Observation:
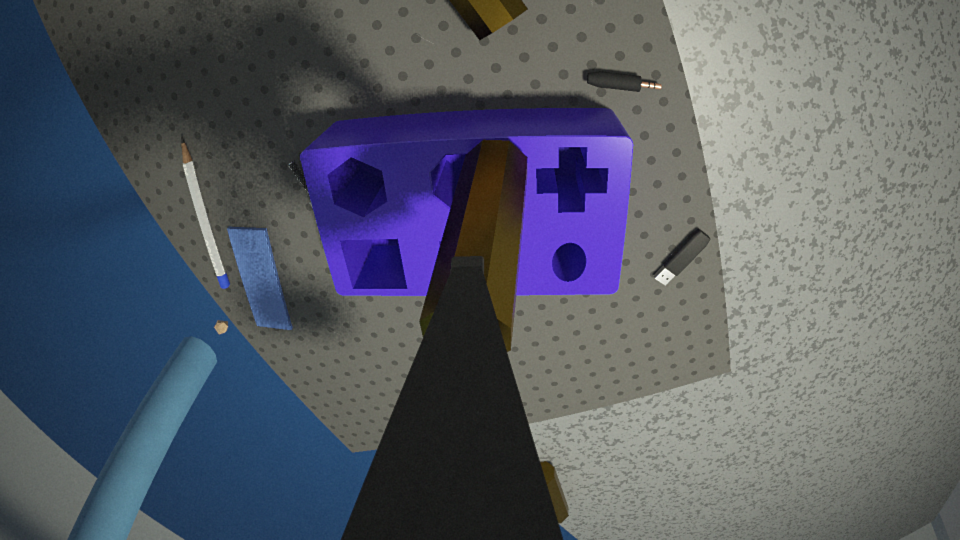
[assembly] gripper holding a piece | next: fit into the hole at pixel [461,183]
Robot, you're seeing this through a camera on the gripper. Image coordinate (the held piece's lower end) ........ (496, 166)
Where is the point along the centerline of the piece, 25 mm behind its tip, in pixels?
(491, 194)
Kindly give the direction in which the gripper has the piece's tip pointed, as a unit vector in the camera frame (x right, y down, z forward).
[0.13, -0.71, 0.69]
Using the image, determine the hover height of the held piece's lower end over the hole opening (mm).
5.8
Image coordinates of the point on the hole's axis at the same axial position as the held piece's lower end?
(460, 187)
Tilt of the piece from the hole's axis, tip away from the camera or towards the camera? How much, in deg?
11 degrees towards
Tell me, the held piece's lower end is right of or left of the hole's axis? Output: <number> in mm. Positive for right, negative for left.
16.8
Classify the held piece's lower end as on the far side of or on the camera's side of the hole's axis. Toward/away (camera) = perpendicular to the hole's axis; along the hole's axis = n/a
camera's side
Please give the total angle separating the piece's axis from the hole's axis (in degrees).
11
